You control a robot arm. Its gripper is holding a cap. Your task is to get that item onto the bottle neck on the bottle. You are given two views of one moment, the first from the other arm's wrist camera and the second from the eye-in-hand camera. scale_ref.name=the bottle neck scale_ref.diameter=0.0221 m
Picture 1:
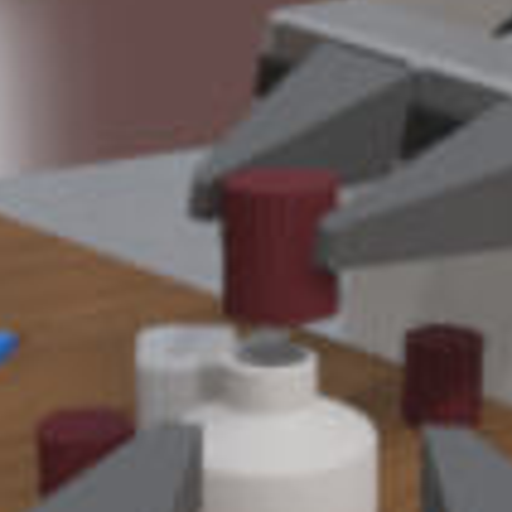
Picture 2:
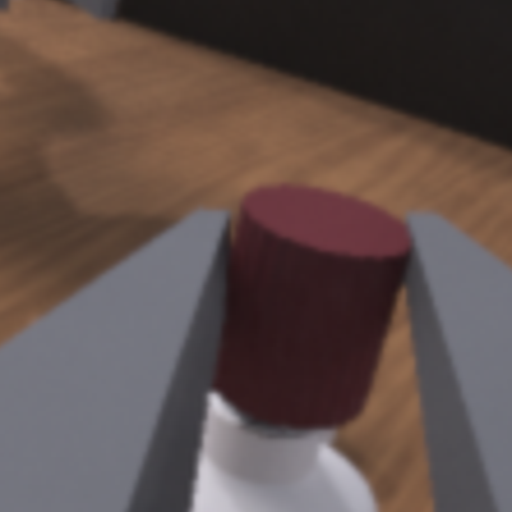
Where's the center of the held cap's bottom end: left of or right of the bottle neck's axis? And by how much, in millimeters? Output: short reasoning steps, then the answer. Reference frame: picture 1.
Bottom at [281, 308], bottle neck at [269, 356]
Gap along the axis ≈ 9.3 mm
Pushed straight on, it lands at [282, 345]
Its miss has a component of 12.7 px right
Scale that way ≈ 4.16 px/mm
Offset = 12.7 / 4.16 = 3.1 mm
Final answer: Right, 3.1 mm
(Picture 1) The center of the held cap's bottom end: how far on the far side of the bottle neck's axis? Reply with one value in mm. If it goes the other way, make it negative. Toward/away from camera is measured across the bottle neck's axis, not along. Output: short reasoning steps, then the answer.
Picture 1: bottom at [281, 308], bottle neck at [269, 356]
Picture 2: bottom at [285, 384], bottle neck at [270, 402]
Let g be the gap along the axis, d the offset away from picture 1's camera, and s the offset to the right in picture 1
s ≈ 3.0 mm
In picture 1 it looks 11.4 mm out along the axis: 0.94 g + 0.33 d = 11.4
In picture 2 it looks 3.8 mm out along the axis: 0.86 g - 0.43 d - 0.28 s = 3.8
Solving: g = 9.4 mm, d = 7.9 mm
Final answer: 7.9
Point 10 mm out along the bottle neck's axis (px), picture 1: [269, 315]
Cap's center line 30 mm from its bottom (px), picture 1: [280, 185]
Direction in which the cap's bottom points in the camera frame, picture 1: [-0.01, 0.94, 0.35]
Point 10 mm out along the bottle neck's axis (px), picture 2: [281, 356]
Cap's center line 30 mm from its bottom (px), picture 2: [327, 226]
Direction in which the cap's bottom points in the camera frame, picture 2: [-0.25, 0.92, 0.31]
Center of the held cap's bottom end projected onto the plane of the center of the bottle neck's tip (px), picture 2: [274, 428]
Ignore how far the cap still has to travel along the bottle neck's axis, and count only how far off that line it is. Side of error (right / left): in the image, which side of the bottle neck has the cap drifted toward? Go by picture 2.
Right
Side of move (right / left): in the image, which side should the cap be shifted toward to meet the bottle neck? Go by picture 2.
Left
